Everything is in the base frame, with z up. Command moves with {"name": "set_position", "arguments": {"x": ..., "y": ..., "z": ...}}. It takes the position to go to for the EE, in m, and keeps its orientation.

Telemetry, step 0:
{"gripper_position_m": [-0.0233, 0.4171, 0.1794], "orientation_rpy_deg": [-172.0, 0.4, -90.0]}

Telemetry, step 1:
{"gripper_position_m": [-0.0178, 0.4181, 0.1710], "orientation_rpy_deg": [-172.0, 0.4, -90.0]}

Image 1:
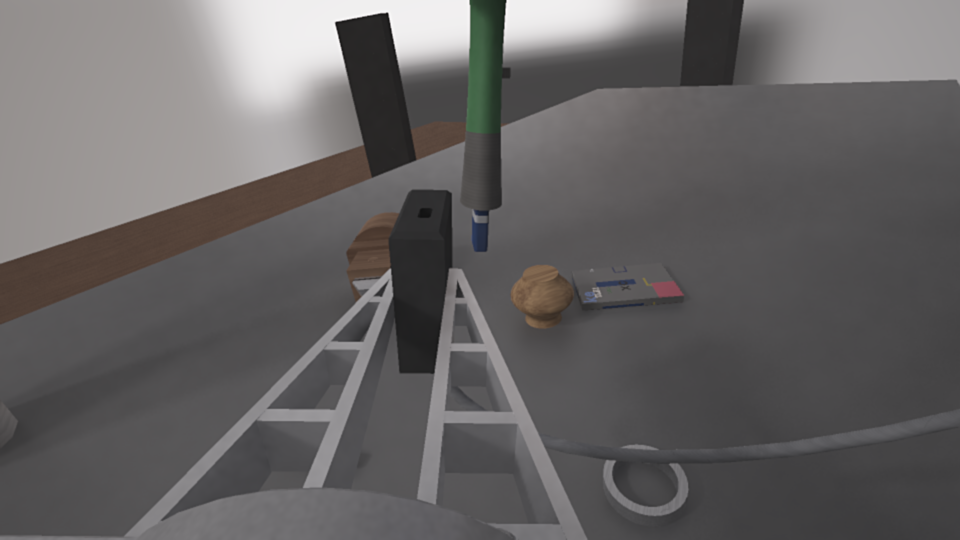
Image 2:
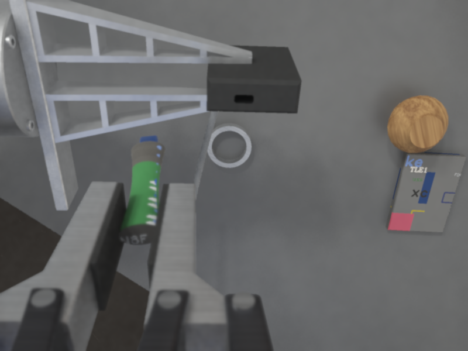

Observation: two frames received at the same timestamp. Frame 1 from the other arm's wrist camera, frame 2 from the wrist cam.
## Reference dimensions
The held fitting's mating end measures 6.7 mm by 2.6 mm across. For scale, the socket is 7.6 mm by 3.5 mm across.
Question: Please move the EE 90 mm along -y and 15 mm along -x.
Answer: {"name": "set_position", "arguments": {"x": -0.0328, "y": 0.3281, "z": 0.1710}}
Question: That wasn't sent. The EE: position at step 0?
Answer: [-0.0233, 0.4171, 0.1794]
